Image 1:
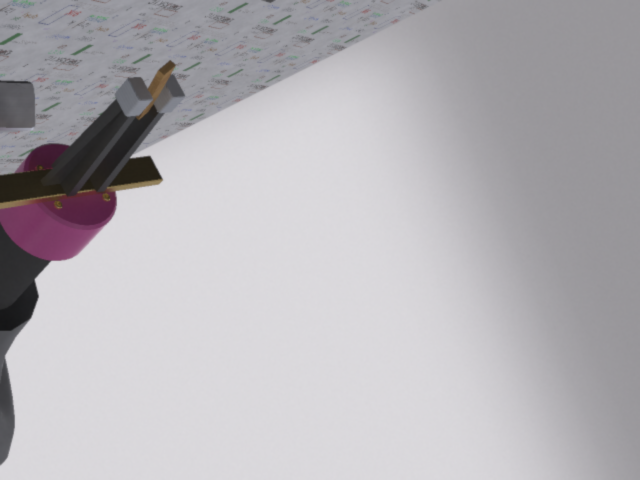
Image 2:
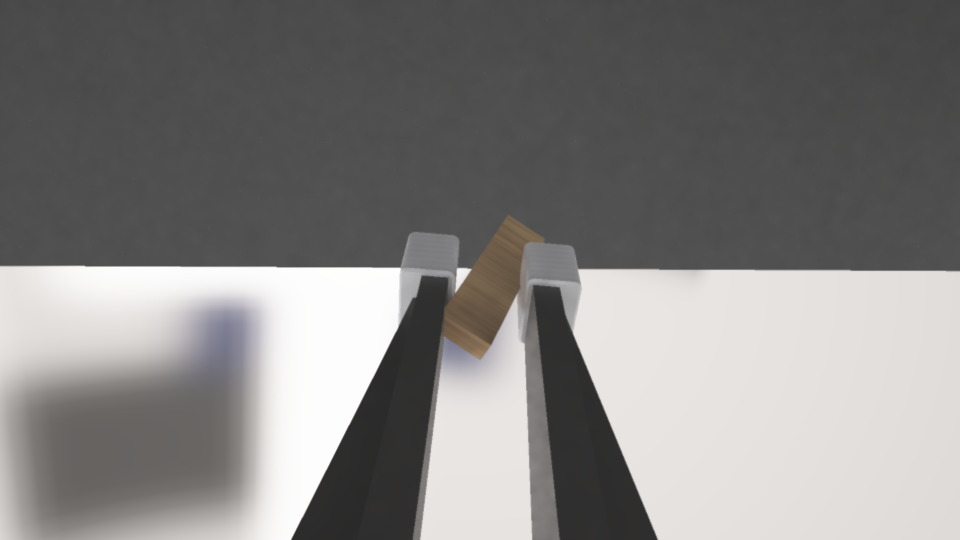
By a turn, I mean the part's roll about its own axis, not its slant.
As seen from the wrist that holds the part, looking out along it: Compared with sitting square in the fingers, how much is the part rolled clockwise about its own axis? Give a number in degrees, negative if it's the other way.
24
